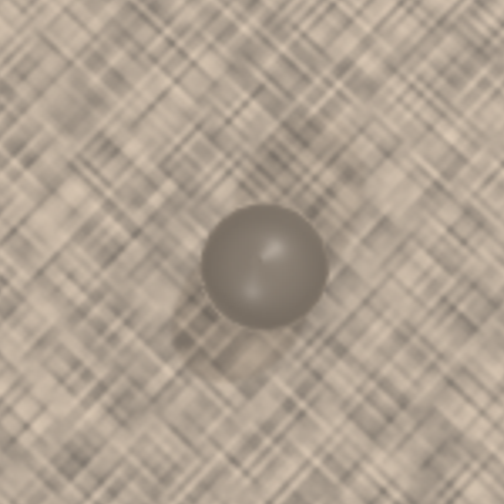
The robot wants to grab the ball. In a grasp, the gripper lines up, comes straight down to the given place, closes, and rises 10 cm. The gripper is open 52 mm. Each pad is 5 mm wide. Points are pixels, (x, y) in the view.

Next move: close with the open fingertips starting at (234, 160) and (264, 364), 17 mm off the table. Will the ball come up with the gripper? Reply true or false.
true
